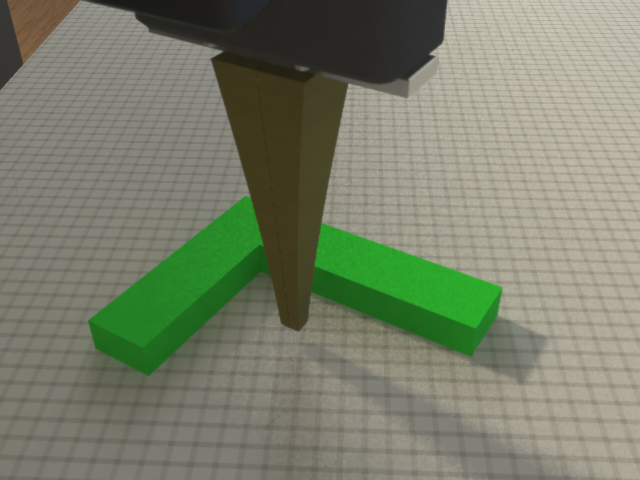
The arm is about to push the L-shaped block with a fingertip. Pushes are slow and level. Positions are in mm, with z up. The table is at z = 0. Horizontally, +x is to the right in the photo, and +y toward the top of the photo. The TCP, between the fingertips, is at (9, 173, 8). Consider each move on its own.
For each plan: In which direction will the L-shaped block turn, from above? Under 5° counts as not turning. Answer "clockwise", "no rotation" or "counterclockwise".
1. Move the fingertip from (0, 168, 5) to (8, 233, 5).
no rotation
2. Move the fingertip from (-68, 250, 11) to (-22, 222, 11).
no rotation
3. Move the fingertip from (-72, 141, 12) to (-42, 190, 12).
clockwise
